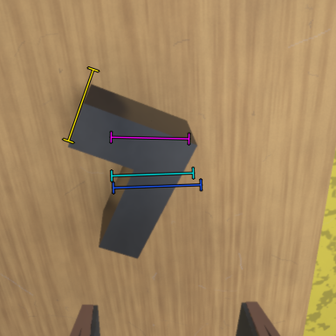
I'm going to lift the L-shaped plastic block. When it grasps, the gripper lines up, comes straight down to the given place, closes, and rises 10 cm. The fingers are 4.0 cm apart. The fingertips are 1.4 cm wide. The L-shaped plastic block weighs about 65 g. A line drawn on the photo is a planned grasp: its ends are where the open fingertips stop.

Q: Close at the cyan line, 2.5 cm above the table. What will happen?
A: It's held firmly, and lifts cleanly.
